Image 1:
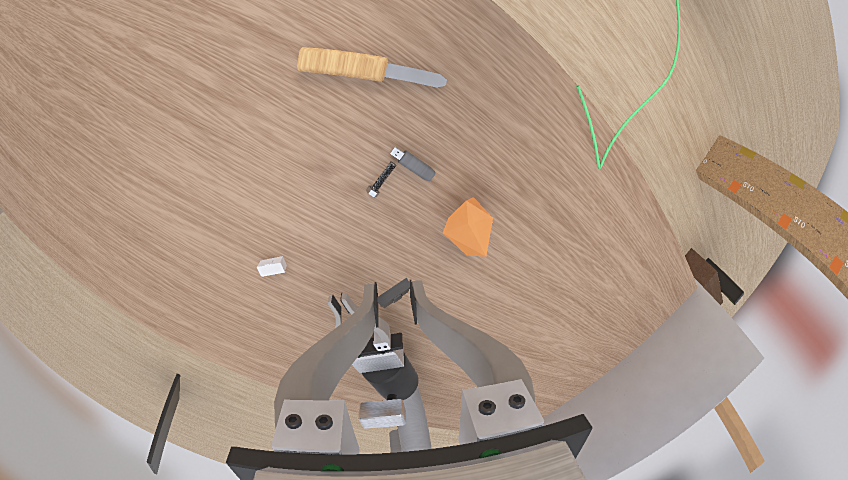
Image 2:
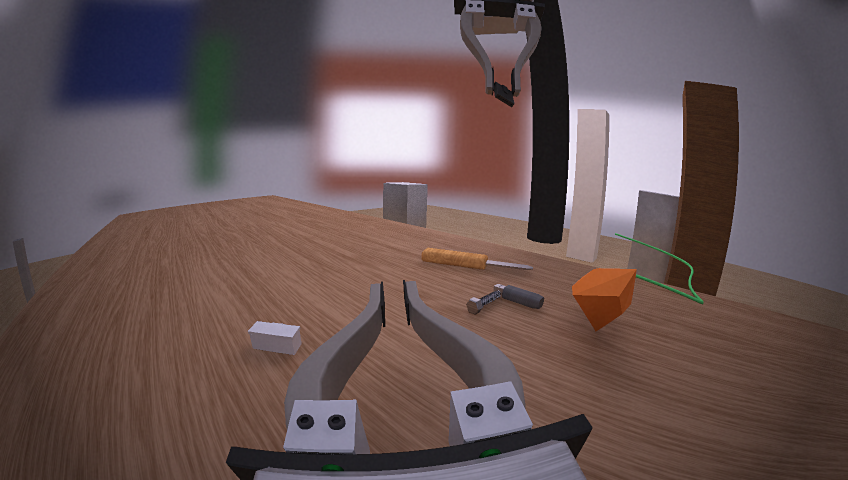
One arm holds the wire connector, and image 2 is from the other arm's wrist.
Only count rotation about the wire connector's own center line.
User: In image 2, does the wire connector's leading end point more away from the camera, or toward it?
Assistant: Toward
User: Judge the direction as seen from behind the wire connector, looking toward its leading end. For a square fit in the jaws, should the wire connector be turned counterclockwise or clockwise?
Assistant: Clockwise
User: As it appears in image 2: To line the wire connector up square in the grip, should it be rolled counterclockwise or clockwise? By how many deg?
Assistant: 30° counterclockwise
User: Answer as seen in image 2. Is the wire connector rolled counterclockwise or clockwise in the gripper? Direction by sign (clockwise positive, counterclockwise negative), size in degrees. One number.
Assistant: 30
